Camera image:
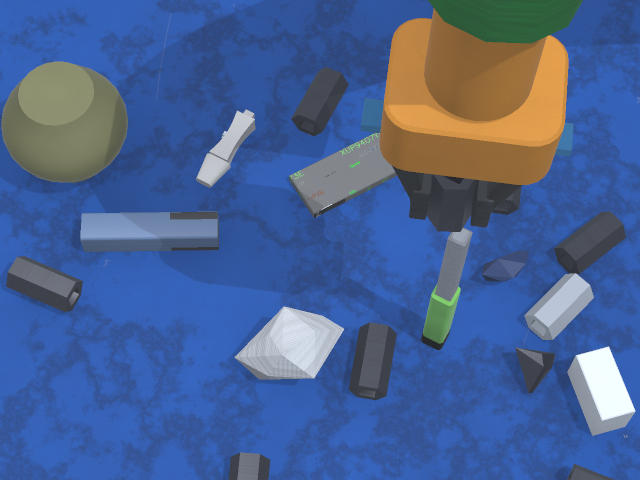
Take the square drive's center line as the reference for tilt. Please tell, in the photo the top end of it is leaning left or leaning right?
left
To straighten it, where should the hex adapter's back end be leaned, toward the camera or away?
It should be leaned toward the camera.
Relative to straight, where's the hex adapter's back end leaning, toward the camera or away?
It's leaning away from the camera.
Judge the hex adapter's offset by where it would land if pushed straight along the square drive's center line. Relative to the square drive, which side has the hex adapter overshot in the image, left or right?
Left
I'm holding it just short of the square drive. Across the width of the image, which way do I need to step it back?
To the right.
